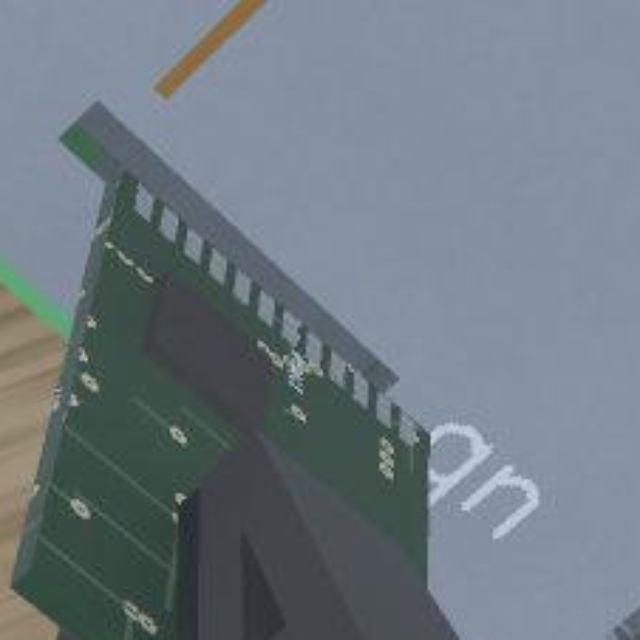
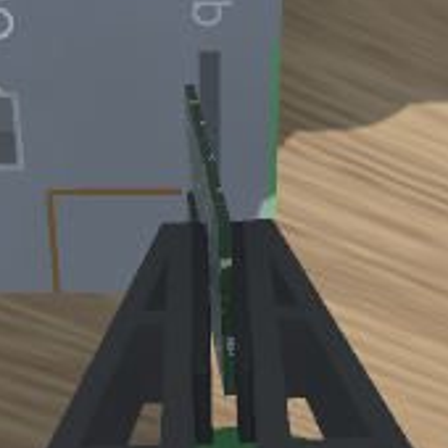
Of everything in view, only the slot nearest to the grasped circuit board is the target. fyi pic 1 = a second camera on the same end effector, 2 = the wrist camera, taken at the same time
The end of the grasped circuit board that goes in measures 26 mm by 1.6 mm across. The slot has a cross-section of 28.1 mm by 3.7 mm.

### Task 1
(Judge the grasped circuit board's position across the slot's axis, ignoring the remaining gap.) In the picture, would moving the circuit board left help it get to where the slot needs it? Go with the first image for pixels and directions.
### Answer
Yes

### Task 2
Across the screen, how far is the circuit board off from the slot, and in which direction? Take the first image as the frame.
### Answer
2.3 mm to the right

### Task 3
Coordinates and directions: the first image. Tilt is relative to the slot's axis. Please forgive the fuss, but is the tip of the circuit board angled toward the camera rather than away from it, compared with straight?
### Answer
Yes

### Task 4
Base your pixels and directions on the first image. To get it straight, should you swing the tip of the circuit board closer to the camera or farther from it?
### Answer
farther

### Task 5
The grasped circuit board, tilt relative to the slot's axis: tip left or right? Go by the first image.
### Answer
right

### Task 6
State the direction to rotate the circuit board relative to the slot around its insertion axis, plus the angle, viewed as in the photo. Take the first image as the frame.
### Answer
clockwise, 2°

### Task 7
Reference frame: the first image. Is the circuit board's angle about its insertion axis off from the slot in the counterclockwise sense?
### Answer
Yes.

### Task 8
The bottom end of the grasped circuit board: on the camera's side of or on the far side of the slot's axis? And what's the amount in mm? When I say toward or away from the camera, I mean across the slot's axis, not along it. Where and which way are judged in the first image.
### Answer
1.9 mm to the camera's side

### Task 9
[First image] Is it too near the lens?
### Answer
Yes
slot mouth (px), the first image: (232, 261)
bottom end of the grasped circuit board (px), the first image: (271, 310)
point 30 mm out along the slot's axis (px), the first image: (241, 458)
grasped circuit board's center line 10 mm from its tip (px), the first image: (262, 385)
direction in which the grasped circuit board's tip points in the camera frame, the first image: [0.07, -0.55, 0.83]
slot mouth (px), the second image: (209, 130)
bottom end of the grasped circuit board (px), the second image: (192, 160)
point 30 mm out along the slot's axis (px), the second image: (211, 206)
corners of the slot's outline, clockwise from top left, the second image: (198, 51), (220, 51), (220, 204), (199, 204)
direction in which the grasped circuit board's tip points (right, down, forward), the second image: [-0.11, -0.51, 0.85]
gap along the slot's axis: 13.1 mm
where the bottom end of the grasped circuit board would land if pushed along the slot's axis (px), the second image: (192, 130)
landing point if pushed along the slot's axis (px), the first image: (265, 233)

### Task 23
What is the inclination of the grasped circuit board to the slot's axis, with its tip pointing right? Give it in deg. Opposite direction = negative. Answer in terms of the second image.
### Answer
-6
